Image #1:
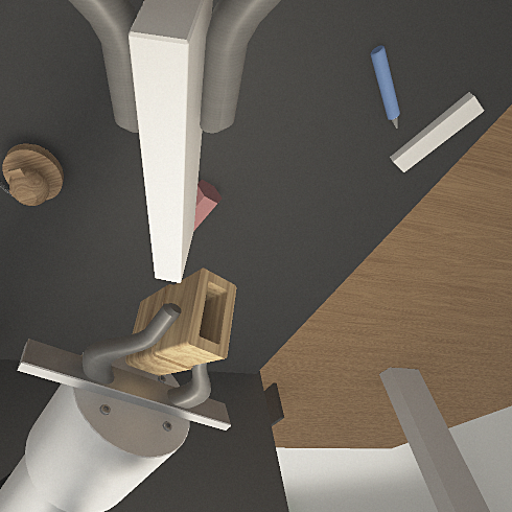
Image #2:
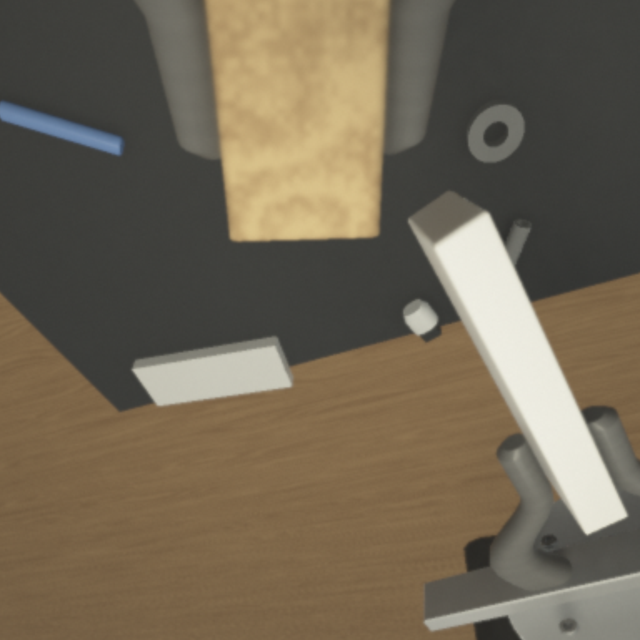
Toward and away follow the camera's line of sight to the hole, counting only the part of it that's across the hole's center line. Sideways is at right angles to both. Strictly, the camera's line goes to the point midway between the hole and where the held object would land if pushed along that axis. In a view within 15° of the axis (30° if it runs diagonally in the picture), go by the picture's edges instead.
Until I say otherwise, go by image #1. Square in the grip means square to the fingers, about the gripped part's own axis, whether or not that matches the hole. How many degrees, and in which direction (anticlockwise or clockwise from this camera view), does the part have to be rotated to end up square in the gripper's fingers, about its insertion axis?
13°, anticlockwise

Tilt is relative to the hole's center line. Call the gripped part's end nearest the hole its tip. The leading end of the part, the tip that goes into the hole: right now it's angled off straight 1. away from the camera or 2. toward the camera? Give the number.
1

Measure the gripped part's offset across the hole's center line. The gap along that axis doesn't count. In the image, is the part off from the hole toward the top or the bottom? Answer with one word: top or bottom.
top

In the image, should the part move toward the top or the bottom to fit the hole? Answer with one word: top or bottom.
bottom

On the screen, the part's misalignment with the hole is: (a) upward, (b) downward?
(a) upward

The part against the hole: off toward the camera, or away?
toward the camera

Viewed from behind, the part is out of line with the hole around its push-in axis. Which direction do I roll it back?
Counterclockwise

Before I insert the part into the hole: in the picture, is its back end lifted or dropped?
Lifted
